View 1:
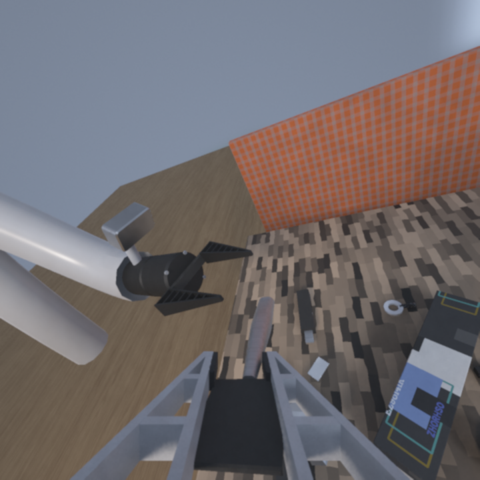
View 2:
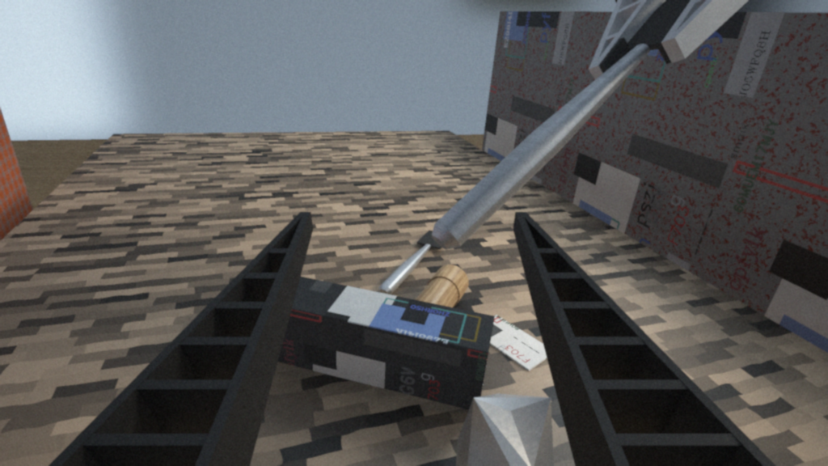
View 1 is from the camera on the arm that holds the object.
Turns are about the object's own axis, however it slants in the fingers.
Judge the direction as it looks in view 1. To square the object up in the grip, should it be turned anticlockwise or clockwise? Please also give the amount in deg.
Clockwise, 7.0°
